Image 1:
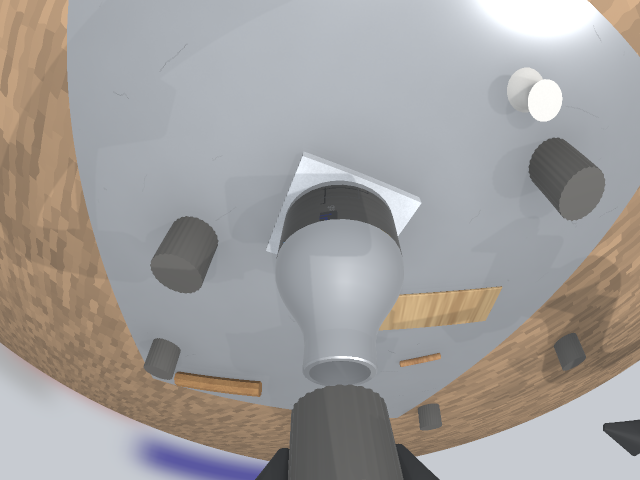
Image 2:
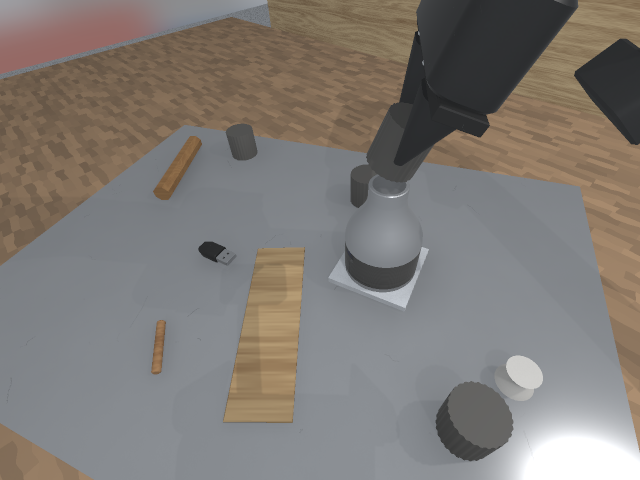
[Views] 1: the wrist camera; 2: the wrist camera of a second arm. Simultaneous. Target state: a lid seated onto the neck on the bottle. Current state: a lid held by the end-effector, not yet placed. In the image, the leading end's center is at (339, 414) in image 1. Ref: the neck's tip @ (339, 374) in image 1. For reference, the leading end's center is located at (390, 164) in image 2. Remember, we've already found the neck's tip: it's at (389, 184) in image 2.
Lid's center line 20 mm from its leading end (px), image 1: (343, 467)
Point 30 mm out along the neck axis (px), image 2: (394, 141)
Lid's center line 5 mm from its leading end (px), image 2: (393, 157)
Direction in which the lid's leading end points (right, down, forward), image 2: [-0.28, 0.58, 0.76]
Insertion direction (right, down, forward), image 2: [0.06, 0.68, 0.73]
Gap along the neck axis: 15 mm
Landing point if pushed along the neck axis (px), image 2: (387, 183)
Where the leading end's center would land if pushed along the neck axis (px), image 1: (339, 375)

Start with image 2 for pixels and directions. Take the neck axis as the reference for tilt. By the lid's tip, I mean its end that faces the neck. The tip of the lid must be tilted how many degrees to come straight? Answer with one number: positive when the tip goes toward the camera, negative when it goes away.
+1.6°

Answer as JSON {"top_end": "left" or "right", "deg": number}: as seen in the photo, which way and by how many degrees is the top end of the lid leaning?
{"top_end": "right", "deg": 20.1}

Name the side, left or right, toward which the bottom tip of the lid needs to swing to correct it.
right
